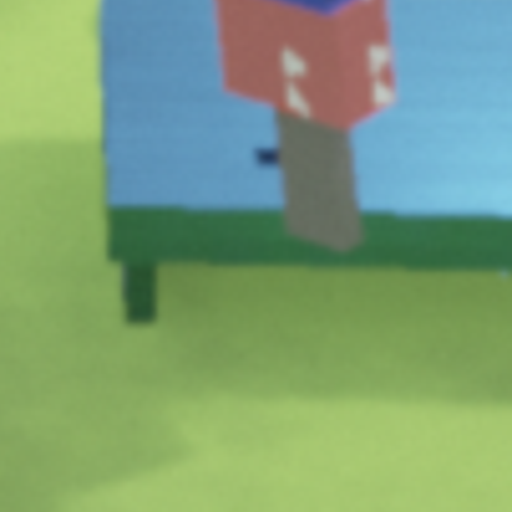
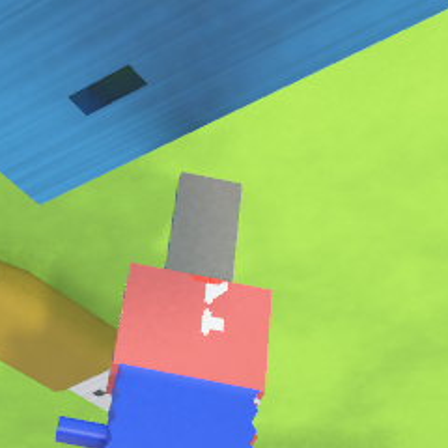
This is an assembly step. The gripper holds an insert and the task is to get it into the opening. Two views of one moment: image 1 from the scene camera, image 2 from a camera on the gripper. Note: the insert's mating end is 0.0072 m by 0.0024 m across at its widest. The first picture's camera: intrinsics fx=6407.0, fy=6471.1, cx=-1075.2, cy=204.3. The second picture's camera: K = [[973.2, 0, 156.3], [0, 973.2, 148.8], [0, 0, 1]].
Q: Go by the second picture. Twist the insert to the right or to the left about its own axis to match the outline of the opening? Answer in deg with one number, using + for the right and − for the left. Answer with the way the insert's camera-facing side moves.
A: -44

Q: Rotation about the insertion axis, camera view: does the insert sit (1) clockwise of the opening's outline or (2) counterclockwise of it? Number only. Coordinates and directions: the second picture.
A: 1

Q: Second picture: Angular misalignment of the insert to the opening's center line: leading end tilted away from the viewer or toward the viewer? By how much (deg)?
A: toward, 4°

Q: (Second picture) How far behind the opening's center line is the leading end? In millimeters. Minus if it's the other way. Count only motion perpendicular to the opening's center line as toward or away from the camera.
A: 13.4

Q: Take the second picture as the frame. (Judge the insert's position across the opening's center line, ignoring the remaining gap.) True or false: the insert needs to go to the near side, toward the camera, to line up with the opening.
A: True

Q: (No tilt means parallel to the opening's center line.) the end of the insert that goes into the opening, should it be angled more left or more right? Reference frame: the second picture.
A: left

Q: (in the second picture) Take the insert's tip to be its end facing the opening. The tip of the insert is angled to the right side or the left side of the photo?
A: It is angled to the right side.

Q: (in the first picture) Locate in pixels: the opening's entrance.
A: [298, 158]

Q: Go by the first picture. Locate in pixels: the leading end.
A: [324, 237]

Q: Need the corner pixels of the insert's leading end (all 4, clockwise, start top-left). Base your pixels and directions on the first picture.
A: [286, 233], [303, 222], [363, 242], [345, 253]

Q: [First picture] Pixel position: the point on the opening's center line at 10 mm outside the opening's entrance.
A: [304, 63]

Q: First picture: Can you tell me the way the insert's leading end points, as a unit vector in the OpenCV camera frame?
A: [0.19, 0.88, 0.44]

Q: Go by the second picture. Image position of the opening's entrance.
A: [107, 90]

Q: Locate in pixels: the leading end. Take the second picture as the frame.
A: [209, 183]

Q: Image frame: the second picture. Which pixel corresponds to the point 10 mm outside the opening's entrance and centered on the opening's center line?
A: [102, 158]

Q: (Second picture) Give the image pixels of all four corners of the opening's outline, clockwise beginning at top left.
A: [67, 97], [128, 64], [147, 84], [86, 115]

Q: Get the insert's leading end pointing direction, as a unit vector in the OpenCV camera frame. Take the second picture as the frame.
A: [0.13, -0.76, 0.63]

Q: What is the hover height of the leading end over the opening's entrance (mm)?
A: 0.9 mm

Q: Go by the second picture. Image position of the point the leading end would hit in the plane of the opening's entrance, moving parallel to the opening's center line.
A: [209, 177]

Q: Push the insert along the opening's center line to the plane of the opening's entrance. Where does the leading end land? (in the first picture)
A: [324, 246]
